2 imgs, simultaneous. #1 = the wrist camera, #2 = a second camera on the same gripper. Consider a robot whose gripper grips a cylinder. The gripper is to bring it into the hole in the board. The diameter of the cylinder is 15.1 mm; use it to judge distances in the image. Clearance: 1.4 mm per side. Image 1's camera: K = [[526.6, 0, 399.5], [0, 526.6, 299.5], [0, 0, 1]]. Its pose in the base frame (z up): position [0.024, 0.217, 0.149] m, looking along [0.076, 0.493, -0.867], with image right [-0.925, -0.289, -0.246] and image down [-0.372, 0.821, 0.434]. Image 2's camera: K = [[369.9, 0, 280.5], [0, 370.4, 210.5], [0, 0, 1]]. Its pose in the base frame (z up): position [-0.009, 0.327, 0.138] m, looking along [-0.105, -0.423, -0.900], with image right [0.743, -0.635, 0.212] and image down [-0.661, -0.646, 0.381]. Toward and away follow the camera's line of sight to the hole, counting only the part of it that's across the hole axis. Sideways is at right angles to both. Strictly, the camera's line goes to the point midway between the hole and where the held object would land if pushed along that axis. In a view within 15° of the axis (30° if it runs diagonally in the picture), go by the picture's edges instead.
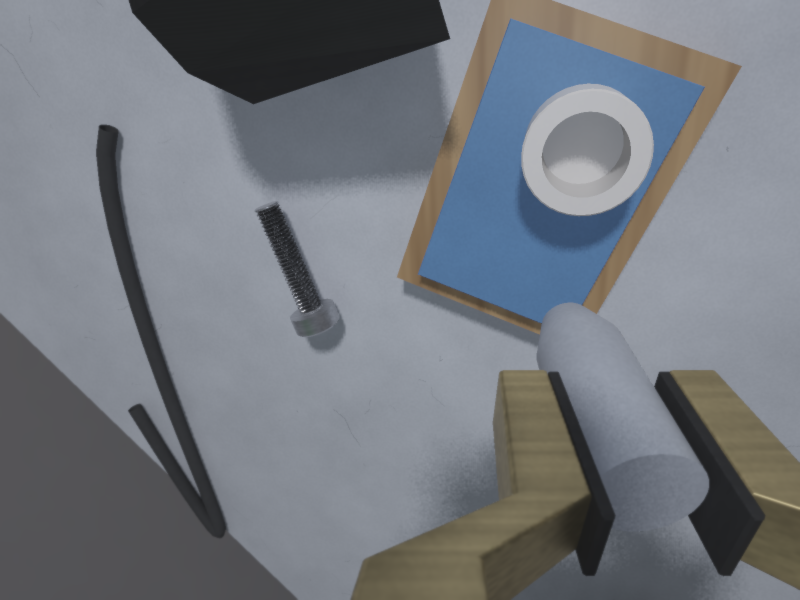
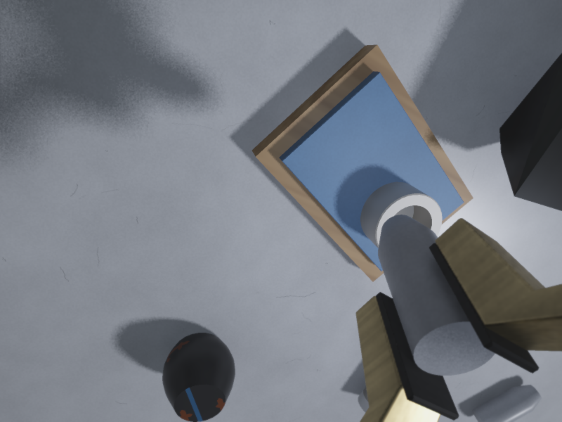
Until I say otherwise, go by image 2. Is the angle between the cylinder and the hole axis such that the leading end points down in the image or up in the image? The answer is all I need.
Up

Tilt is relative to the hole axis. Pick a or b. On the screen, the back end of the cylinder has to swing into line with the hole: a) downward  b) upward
b
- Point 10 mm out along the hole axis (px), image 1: (588, 166)
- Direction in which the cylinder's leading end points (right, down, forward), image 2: [0.00, -0.53, 0.85]
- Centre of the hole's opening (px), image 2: (409, 228)
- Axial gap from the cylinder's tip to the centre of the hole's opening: 2.7 cm
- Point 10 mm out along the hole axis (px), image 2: (425, 240)
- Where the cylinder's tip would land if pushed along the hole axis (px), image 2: (358, 194)
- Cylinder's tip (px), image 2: (398, 228)
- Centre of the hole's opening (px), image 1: (585, 156)
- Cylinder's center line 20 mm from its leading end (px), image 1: (599, 394)
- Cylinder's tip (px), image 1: (566, 323)
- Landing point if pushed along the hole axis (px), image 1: (562, 268)
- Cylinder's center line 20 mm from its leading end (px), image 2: (422, 279)

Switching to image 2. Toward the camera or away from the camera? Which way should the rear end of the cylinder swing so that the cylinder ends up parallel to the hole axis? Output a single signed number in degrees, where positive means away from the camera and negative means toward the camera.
4

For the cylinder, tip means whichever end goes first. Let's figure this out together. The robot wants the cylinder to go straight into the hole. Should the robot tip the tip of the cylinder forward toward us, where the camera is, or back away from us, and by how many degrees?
Forward toward us, 4 degrees.

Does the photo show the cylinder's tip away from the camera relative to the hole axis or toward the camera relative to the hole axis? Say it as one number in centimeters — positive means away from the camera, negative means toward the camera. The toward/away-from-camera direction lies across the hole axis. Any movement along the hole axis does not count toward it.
-2.6
